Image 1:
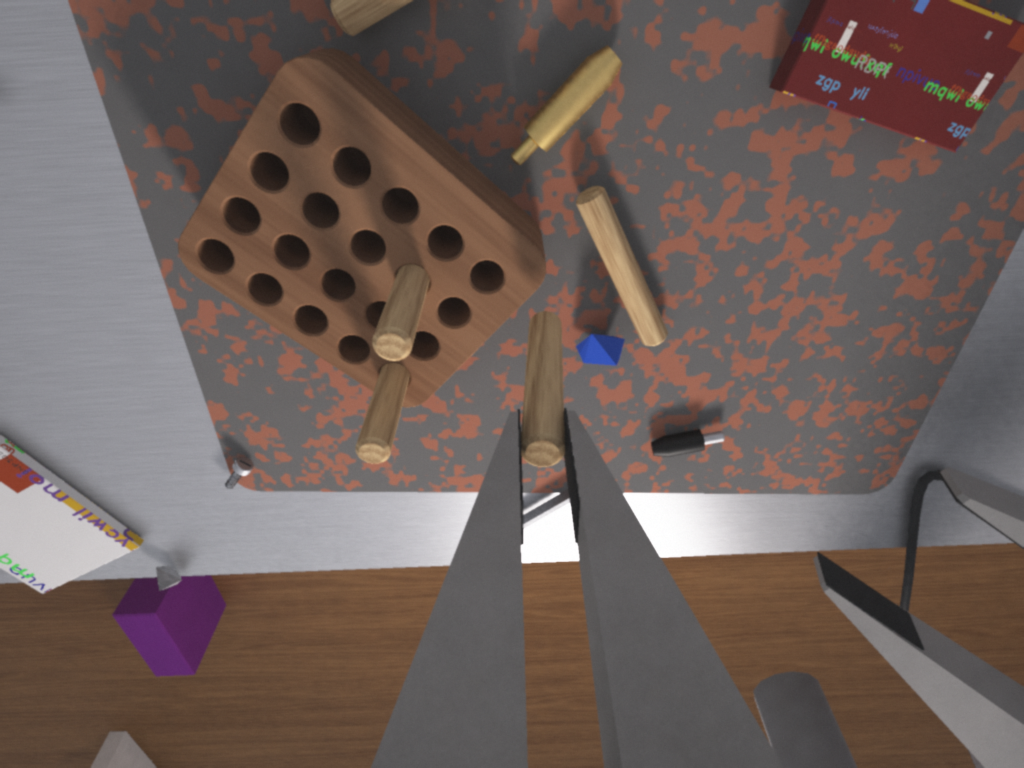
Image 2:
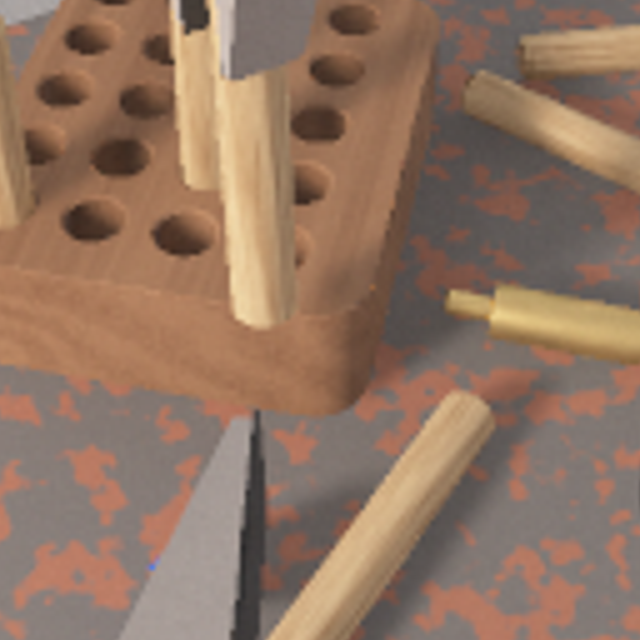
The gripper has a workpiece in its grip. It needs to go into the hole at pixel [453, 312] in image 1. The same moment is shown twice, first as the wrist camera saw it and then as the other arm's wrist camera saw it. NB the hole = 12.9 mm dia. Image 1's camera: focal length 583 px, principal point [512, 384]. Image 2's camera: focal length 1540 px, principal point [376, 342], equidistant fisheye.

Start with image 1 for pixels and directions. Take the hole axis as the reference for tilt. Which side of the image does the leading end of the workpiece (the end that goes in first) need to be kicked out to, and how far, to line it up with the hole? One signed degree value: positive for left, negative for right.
3.8°
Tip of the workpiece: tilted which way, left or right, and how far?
3.8° to the right
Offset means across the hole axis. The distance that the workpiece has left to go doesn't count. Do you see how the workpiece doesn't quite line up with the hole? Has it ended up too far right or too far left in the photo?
It's ended up too far right.
